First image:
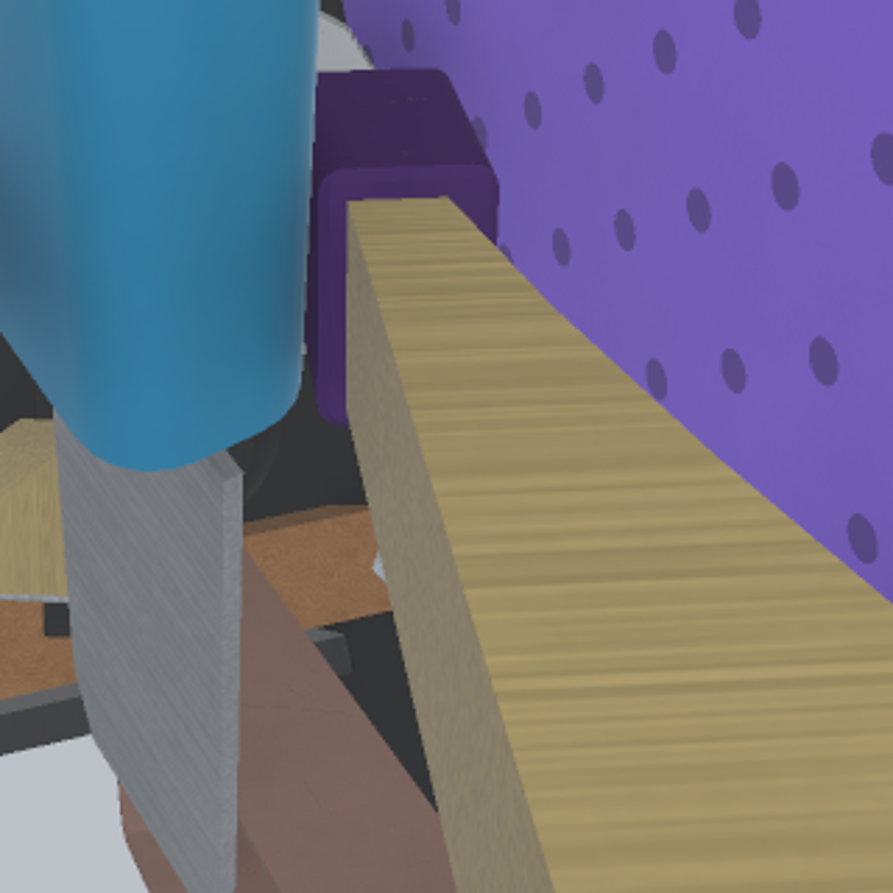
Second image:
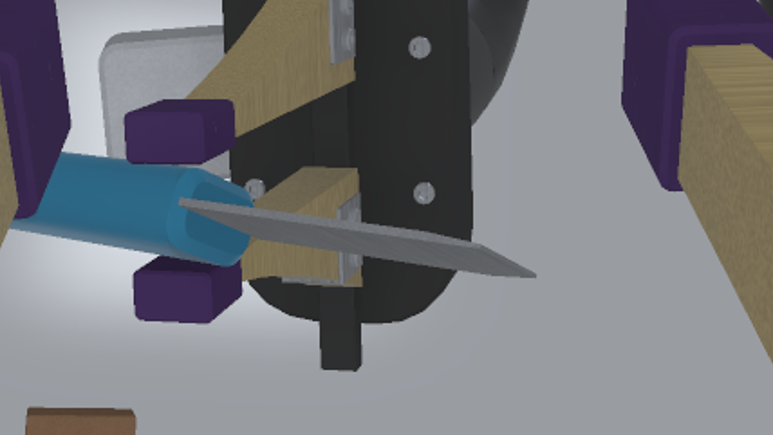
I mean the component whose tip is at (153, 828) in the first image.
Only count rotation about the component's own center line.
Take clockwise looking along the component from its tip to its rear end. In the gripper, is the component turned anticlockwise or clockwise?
clockwise

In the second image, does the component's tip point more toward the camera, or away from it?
toward

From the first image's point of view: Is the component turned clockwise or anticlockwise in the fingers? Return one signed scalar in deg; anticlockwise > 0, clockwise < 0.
28

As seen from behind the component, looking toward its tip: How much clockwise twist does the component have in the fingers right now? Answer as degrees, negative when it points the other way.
-28

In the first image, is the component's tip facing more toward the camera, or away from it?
away
